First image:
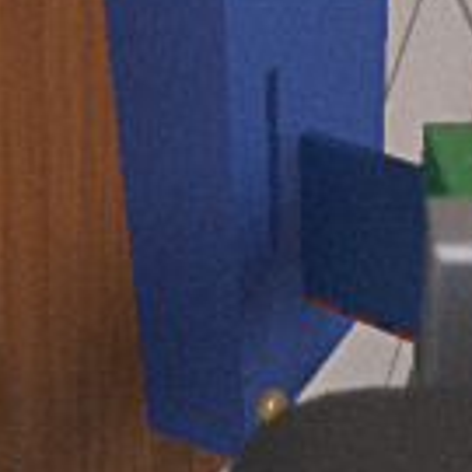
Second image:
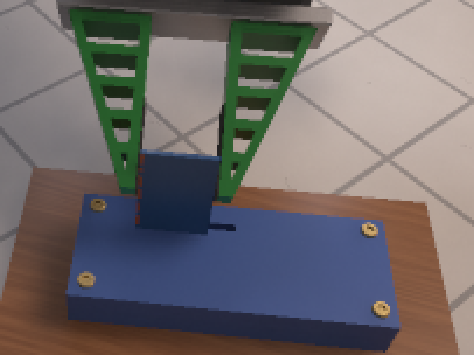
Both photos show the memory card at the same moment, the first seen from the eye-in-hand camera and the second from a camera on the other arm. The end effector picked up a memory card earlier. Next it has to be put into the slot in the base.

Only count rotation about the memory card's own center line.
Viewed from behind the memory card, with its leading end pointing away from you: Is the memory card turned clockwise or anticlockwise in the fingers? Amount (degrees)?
0.0°
